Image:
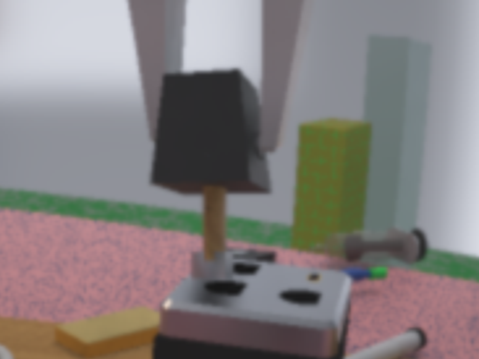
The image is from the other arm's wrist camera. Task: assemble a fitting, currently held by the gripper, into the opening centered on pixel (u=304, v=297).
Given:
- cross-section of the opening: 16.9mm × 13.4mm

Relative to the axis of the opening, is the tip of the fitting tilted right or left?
right

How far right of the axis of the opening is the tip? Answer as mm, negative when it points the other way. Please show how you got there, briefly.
Tip at [215, 278], opening at [304, 297]
Gap along the axis ≈ 2.2 mm
Pushed straight in, it lands at [215, 285]
Its miss has a component of 90.5 px left
Scale that way ≈ 3.08 px/mm
Offset = 90.5 / 3.08 = 29.4 mm
Final answer: -29.4

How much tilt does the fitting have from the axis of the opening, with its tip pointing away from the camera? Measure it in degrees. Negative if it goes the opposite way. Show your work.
If it were straight, the fitting would be seen about 74° from end-on
It's seen about 89° from end-on
Its top leans 89 - 74 = 15° farther from the camera, so its tip points closer to the camera
Final answer: -15

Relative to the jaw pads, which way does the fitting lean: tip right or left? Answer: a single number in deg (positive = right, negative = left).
7

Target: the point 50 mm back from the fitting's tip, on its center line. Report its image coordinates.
[213, 127]

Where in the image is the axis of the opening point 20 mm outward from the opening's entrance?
[310, 236]

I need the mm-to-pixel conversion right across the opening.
3.1

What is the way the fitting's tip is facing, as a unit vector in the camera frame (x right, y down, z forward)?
[0.01, 0.99, 0.10]

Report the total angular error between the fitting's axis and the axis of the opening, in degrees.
16 degrees
